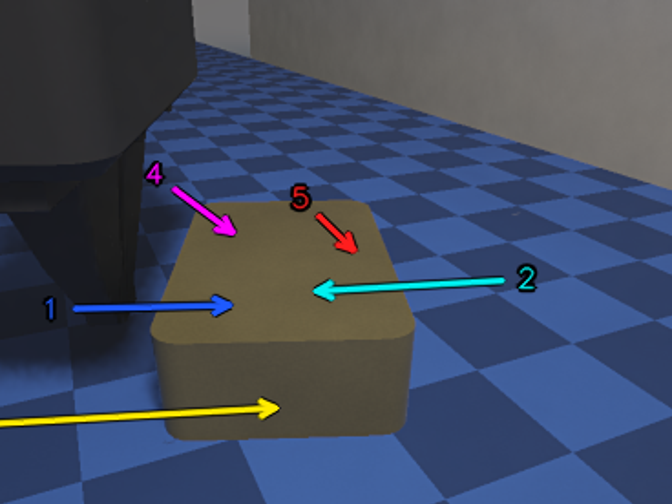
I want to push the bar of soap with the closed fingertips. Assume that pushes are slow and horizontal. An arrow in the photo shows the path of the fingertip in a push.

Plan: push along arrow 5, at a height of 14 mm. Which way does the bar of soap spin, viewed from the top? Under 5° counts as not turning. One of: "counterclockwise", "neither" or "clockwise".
clockwise
